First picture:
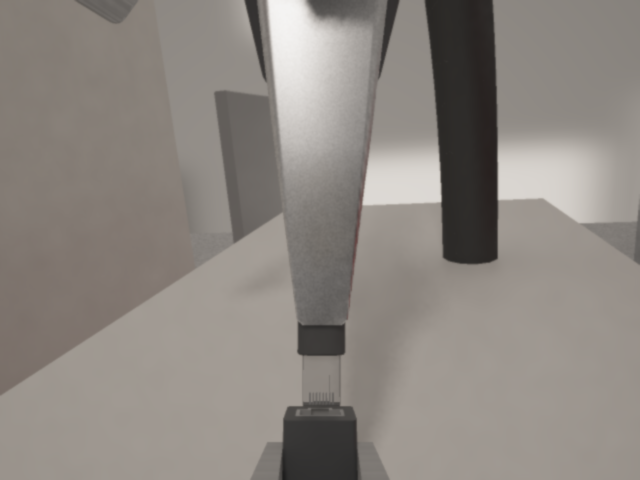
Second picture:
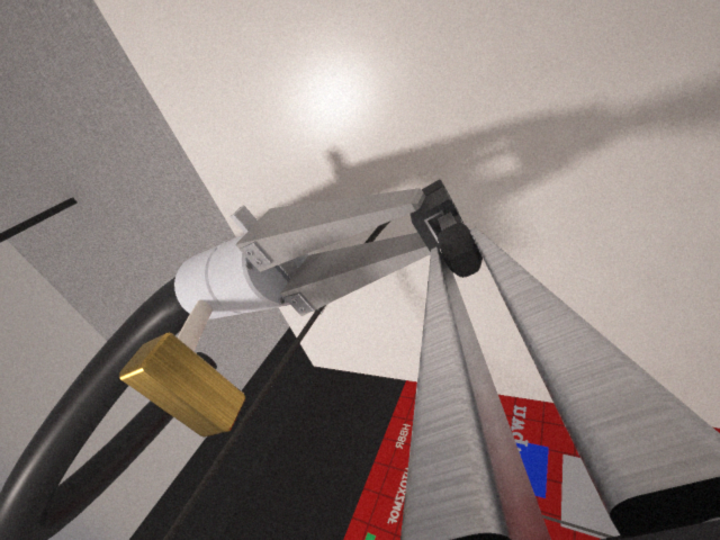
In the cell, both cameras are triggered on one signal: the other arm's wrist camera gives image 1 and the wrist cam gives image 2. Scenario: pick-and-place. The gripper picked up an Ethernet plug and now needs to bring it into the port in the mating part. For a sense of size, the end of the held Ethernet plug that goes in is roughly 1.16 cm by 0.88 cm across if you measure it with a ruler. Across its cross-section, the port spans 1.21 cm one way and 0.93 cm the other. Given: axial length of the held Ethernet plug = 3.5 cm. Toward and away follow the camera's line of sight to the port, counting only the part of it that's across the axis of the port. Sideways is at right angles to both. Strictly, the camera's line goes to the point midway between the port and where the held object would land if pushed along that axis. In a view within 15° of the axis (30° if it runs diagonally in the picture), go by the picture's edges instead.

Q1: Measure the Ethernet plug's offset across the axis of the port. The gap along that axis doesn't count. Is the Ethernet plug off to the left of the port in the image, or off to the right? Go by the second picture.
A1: It's off to the right.
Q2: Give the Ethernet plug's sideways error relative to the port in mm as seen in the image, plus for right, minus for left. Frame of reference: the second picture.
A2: +4.4 mm
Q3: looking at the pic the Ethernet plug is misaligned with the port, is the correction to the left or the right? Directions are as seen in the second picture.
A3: to the left
